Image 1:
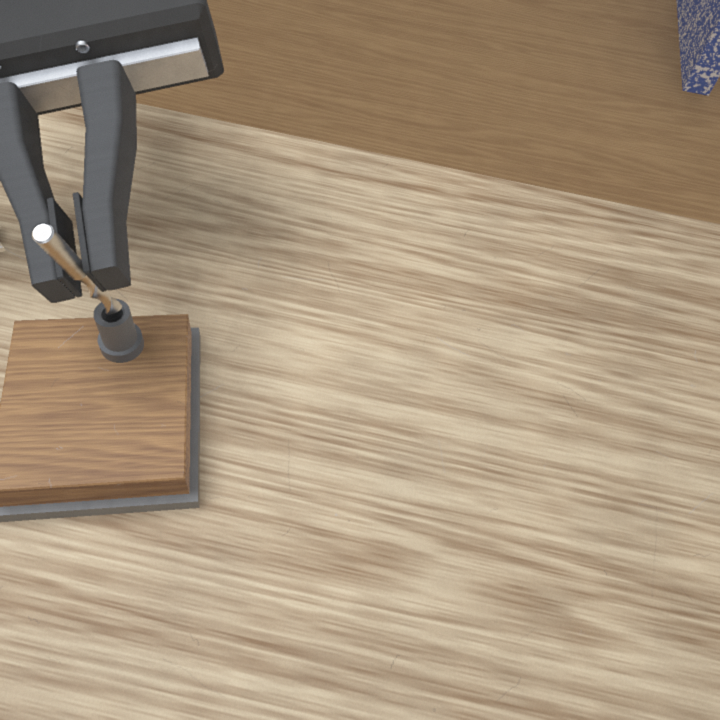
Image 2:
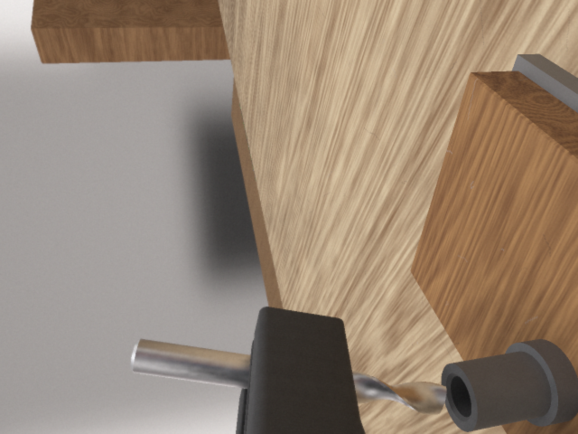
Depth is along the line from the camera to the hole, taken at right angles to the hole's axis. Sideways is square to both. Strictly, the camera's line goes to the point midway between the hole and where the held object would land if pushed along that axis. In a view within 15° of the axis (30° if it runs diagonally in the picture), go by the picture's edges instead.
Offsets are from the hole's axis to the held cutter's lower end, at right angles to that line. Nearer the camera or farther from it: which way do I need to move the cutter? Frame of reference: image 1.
Farther from it.
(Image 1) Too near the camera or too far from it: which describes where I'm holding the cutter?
Too near the camera.
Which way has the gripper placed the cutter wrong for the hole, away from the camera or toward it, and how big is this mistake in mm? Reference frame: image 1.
Toward the camera, 1.3 mm.
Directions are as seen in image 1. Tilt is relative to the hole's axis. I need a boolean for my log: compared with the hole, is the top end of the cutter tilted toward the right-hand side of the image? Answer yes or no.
no
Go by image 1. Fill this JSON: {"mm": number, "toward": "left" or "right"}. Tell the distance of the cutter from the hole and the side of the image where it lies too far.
{"mm": 1.3, "toward": "right"}
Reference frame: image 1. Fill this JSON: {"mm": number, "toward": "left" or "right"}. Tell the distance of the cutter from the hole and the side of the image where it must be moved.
{"mm": 1.3, "toward": "left"}
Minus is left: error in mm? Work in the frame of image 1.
1.3 mm
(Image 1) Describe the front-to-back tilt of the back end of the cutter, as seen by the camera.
Leaning toward the camera
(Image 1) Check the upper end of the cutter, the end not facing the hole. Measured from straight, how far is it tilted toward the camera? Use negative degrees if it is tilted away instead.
12°
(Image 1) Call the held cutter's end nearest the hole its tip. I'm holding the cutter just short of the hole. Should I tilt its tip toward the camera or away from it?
Toward the camera.
